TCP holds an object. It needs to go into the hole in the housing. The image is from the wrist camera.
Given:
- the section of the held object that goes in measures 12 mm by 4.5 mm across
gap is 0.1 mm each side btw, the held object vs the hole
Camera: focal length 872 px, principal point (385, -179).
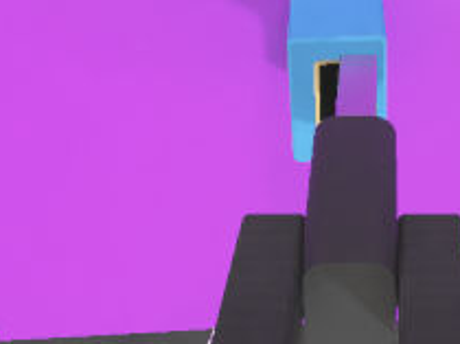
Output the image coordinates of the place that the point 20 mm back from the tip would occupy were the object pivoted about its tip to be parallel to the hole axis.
(365, 223)
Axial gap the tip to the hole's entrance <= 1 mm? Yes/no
Yes
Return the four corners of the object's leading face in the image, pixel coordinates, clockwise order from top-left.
(339, 53), (376, 53), (377, 129), (341, 129)
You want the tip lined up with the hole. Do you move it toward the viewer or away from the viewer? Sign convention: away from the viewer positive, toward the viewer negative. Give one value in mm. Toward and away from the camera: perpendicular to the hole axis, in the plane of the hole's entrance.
1.7
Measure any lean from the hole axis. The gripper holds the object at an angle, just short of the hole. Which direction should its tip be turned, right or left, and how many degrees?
Left, 3 degrees
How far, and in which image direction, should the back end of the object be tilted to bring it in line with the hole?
3° to the right
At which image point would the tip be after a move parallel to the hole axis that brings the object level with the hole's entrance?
(359, 90)
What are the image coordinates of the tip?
(359, 92)
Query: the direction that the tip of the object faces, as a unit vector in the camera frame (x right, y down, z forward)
[0.00, -0.40, 0.92]
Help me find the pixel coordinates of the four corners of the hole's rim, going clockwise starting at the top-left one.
(318, 64), (356, 62), (358, 139), (321, 141)
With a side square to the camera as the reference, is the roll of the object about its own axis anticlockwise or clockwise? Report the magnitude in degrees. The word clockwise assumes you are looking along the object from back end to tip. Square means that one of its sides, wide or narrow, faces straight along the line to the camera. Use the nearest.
3 degrees anticlockwise
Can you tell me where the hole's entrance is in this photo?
(338, 102)
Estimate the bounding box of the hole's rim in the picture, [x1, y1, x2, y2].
[318, 62, 358, 141]
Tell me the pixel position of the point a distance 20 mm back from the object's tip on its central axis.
(353, 224)
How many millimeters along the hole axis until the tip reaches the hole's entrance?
0.3 mm
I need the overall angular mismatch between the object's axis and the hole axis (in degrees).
3
